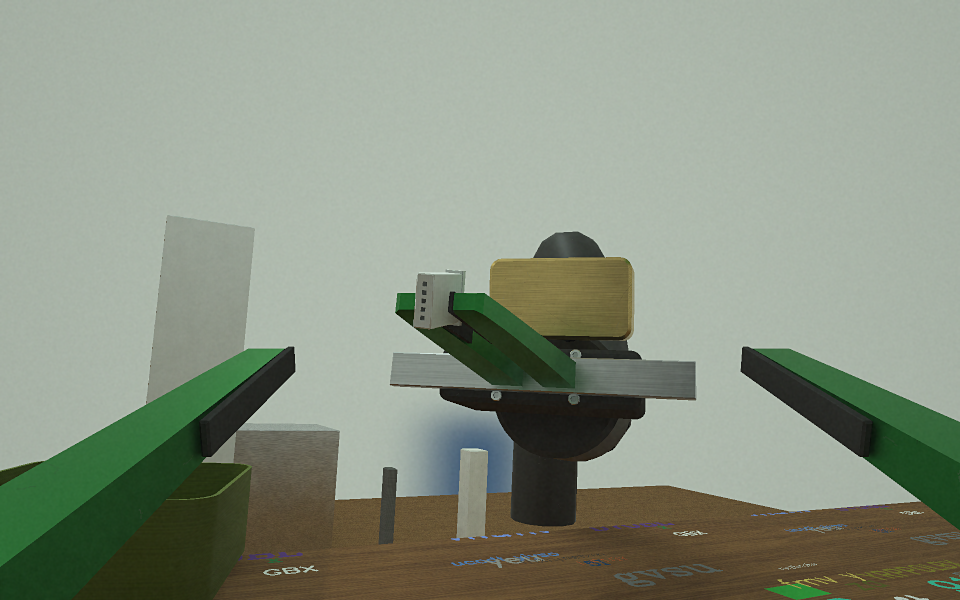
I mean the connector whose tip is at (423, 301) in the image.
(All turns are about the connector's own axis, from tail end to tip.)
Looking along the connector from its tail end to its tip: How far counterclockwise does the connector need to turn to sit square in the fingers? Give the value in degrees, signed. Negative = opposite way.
-5
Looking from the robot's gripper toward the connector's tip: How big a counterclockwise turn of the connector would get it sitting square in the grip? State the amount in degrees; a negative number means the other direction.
-5
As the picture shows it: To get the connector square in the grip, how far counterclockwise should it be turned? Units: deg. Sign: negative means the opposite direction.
+5
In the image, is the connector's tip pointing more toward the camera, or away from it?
toward
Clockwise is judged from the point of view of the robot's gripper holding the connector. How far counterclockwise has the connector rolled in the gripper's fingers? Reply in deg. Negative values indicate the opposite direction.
+5
